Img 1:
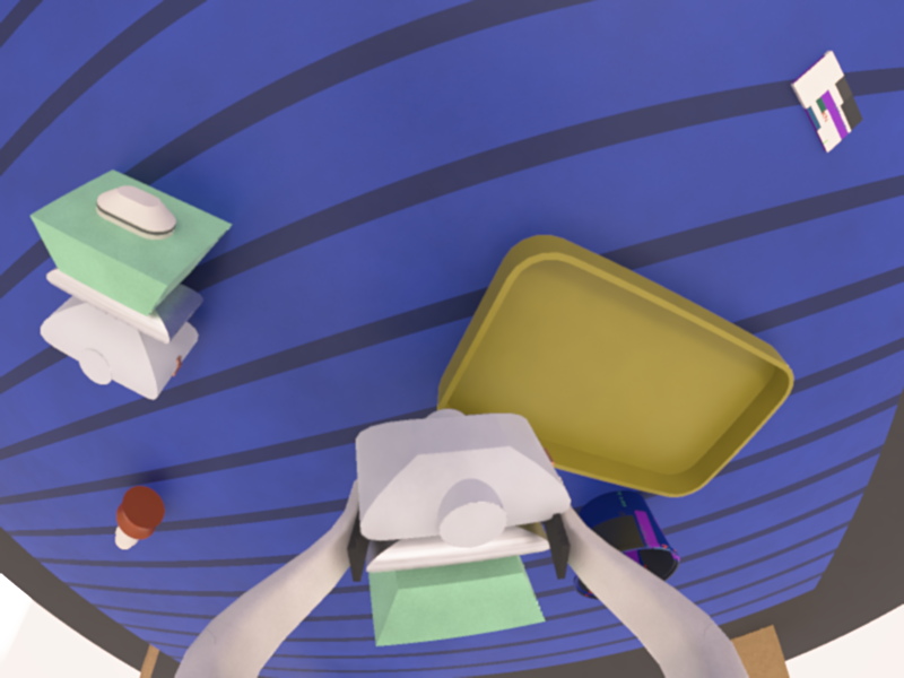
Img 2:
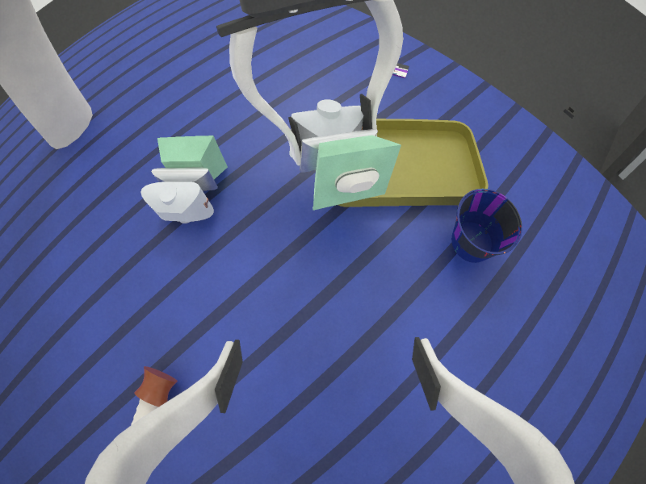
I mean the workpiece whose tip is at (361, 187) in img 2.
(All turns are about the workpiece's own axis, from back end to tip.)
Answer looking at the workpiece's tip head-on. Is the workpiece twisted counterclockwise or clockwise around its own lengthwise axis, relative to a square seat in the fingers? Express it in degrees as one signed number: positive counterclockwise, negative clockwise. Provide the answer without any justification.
-11
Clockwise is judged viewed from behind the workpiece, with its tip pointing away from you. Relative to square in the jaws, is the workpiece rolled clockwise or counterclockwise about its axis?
Counterclockwise
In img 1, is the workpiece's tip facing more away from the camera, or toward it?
Away
